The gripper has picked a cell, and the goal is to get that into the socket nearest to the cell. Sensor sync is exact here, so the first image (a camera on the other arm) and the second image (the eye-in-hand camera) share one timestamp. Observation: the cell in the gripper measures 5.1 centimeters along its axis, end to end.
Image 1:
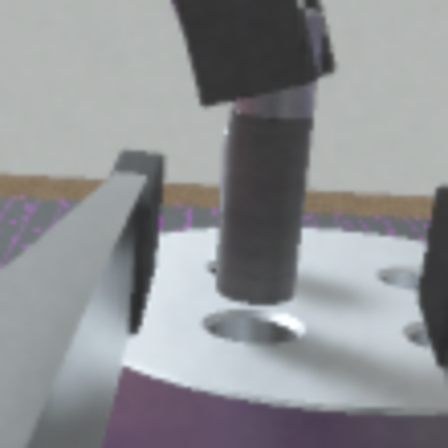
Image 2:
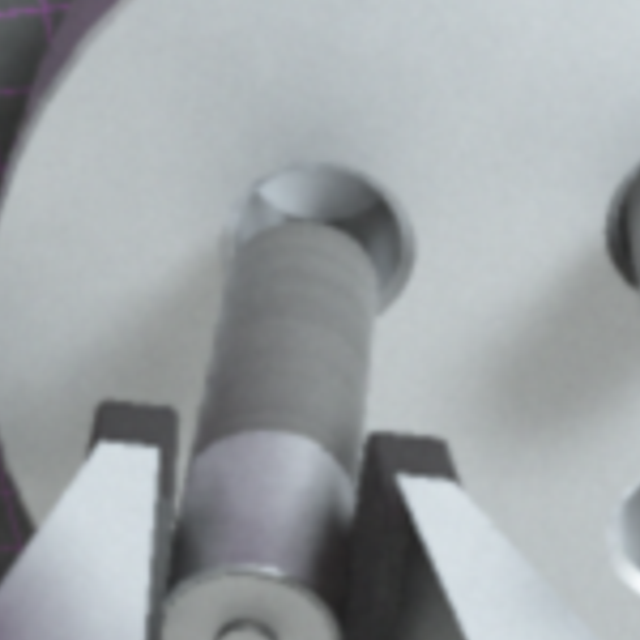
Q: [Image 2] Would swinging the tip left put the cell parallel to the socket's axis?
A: Yes

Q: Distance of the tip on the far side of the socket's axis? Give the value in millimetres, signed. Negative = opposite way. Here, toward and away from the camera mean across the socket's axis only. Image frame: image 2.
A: 0

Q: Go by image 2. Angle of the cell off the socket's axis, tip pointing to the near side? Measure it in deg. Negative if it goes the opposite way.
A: 1.6

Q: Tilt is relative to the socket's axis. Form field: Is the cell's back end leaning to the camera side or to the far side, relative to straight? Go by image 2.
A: The back end leans 1.6° to the far side.
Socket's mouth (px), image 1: (253, 326)
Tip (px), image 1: (255, 292)
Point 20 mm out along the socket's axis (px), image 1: (260, 218)
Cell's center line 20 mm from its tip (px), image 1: (265, 184)
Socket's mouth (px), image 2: (317, 250)
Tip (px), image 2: (302, 285)
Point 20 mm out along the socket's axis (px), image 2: (310, 363)
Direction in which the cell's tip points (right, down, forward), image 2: [0.12, -0.63, 0.76]
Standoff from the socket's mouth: 7 mm
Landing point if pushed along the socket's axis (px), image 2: (304, 249)
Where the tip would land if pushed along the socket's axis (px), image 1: (252, 328)
